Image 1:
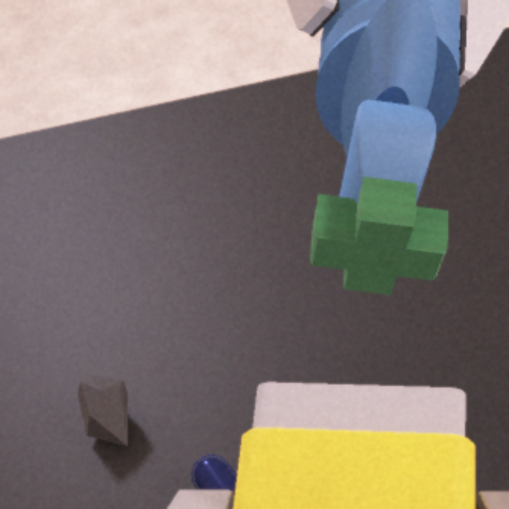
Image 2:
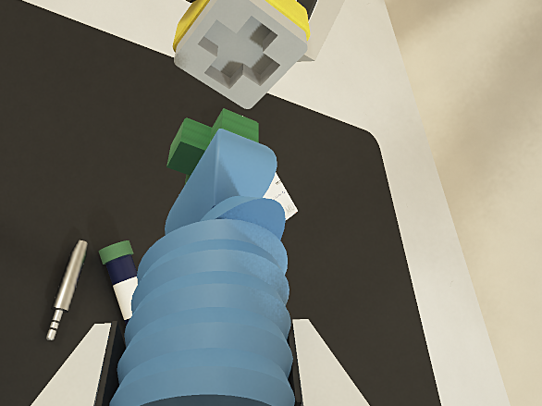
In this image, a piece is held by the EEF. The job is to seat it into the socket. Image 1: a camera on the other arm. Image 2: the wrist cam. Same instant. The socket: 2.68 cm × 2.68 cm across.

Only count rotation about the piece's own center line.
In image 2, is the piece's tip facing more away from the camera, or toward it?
Away

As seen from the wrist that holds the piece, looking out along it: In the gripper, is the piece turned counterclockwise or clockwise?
Clockwise

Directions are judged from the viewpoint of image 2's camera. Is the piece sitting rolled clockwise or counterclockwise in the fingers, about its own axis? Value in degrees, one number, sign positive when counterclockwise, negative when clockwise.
-25.6

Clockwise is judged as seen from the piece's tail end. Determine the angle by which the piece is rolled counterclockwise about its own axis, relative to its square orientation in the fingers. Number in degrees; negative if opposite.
-25.6
